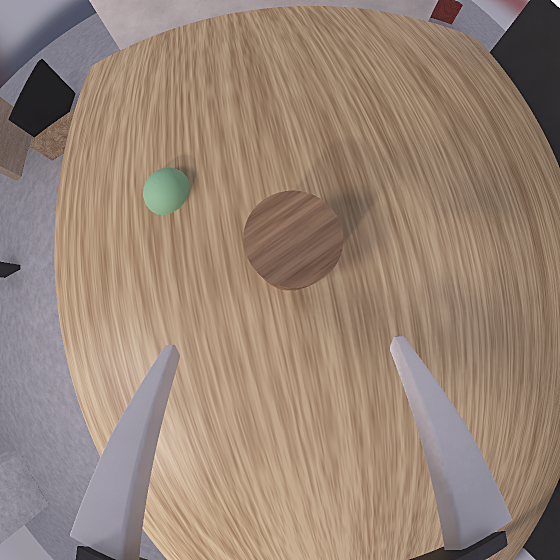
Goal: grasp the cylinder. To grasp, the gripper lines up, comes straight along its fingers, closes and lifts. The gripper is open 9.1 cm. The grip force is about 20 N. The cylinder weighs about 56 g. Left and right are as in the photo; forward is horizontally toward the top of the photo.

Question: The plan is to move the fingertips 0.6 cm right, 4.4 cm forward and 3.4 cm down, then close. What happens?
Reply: It's held firmly, and lifts cleanly.
